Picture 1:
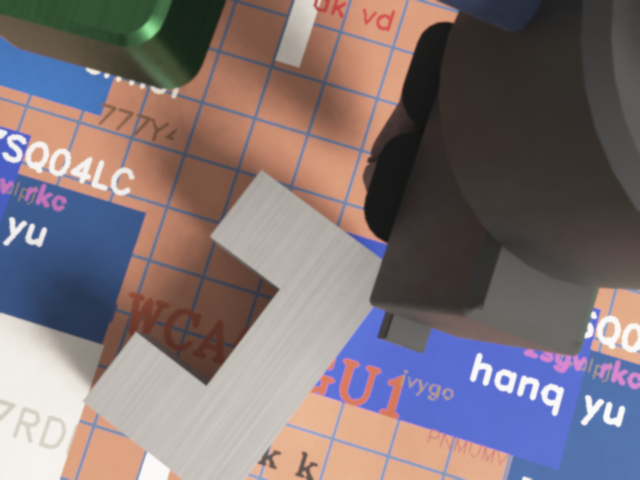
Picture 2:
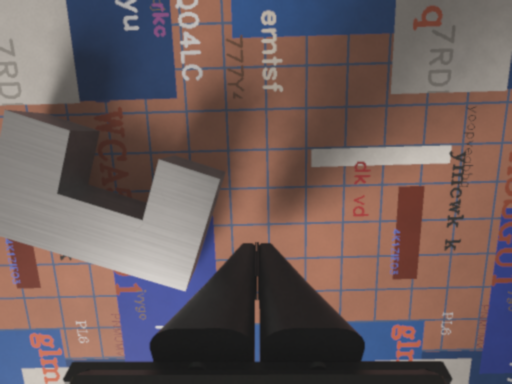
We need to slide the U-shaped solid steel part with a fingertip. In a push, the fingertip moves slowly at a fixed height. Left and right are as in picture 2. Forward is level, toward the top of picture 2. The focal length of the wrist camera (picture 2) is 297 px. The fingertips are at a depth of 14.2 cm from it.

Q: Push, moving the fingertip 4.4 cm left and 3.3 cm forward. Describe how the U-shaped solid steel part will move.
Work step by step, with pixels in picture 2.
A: The push goes from (256, 253) to (161, 184).
In picture 2, it goes mostly left.
The center of mass is at (111, 206).
The push's line passes above the center of mass.
Pushing left, above the center of mass, turns it counterclockwise.
Answer: It slides, and turns counterclockwise by about 15° (seen from above).

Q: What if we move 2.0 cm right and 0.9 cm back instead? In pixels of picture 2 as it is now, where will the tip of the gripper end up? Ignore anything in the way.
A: (299, 270)
